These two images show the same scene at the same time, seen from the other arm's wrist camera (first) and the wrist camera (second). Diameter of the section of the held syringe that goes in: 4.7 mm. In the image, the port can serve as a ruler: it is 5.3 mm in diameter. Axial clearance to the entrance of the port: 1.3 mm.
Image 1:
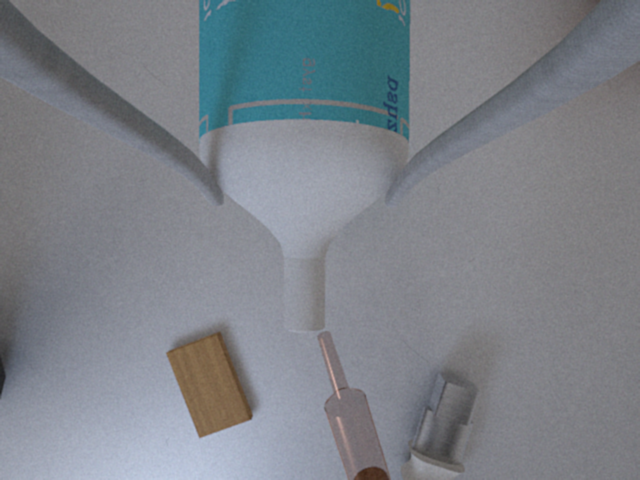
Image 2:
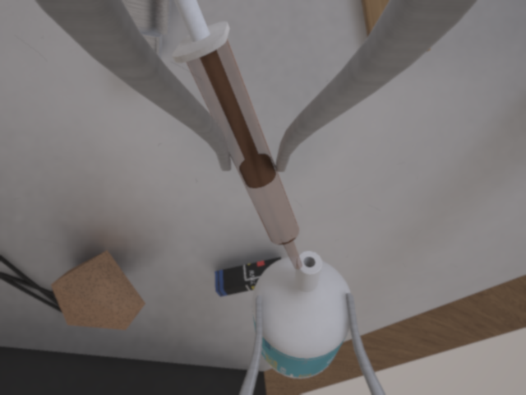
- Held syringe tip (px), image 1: (323, 334)
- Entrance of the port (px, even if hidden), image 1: (304, 327)
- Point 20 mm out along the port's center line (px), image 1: (304, 399)
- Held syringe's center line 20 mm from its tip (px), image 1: (343, 396)
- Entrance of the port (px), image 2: (309, 261)
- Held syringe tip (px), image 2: (298, 265)
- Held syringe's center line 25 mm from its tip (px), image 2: (281, 226)
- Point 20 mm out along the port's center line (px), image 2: (313, 237)
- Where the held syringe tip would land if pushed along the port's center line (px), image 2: (298, 267)
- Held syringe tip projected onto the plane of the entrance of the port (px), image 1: (323, 329)

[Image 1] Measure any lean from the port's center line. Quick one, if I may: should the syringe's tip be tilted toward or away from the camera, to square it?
Away

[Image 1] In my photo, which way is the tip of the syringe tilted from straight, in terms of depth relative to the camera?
Toward the camera

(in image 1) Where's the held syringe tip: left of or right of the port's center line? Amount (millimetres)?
5.3 mm right

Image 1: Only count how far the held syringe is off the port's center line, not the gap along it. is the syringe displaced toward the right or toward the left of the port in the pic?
toward the right

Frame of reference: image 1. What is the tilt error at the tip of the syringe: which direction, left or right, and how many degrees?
Left, 17°

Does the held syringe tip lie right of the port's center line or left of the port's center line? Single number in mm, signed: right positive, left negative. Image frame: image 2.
-4.5

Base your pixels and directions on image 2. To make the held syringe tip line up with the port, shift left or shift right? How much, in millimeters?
4.5 mm right

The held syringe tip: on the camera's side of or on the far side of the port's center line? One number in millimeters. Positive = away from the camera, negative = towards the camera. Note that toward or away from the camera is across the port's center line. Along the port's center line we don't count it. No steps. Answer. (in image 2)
-3.5
